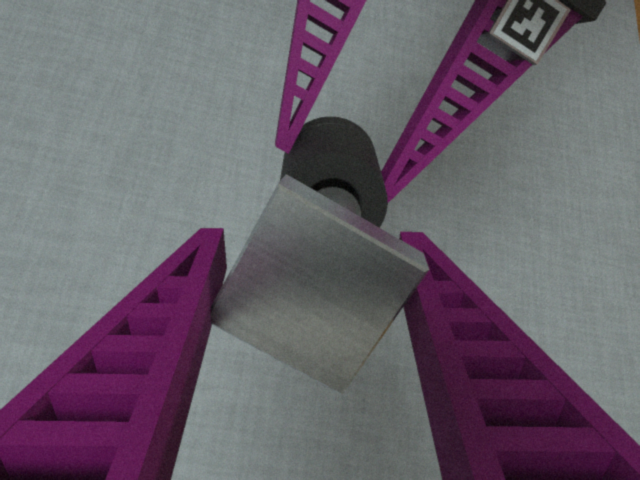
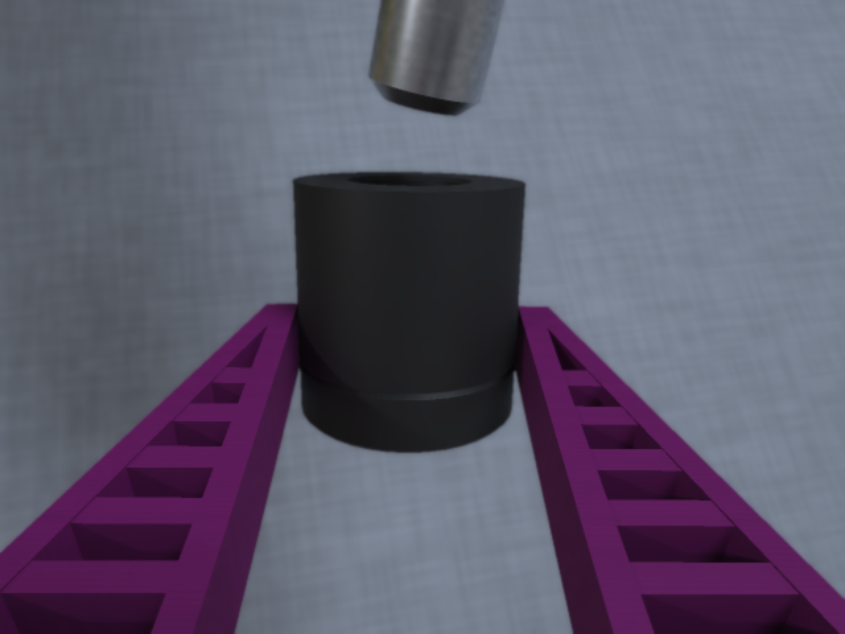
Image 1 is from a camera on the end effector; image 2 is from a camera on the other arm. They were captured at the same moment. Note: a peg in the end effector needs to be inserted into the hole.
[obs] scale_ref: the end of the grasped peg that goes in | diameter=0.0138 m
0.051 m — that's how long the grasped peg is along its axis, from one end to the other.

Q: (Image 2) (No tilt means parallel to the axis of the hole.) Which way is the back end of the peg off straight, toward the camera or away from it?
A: Toward the camera, by 9°.

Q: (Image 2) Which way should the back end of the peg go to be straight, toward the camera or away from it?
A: Away from the camera, by 9°.

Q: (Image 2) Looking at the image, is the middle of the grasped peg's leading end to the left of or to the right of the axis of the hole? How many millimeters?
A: 1.3 mm right

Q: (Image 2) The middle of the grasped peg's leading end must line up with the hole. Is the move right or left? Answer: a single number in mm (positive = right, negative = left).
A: -1.3

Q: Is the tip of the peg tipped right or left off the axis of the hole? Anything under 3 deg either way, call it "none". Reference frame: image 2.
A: left

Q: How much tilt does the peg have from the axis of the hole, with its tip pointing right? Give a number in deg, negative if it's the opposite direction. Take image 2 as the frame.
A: -11

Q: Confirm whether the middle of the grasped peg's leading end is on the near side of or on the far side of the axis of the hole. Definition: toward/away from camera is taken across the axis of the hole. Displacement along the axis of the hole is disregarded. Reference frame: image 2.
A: near side

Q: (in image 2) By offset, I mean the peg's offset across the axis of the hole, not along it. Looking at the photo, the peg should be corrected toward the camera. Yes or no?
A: No

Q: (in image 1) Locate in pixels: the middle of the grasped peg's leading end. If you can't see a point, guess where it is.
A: (333, 213)

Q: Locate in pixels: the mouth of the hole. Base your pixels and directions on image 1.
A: (332, 205)

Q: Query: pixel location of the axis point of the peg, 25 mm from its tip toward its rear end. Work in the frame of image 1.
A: (325, 244)

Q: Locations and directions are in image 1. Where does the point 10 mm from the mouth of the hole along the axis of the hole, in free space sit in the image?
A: (333, 224)

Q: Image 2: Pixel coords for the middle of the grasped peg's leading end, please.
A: (421, 104)

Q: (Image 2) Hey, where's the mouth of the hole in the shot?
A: (409, 180)

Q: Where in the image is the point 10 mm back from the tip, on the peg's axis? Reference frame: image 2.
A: (439, 15)

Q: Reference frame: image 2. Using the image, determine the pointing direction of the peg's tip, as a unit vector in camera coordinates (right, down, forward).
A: [-0.21, 0.88, 0.43]

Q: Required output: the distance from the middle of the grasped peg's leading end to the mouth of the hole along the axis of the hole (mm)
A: 9.1

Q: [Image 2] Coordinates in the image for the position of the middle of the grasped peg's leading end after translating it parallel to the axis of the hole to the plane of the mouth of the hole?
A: (420, 181)

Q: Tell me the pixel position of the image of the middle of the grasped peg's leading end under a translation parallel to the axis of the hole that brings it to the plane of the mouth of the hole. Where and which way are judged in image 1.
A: (332, 197)

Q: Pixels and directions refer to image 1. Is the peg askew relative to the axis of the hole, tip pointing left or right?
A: right

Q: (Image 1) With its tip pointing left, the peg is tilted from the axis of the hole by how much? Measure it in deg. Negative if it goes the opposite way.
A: -4
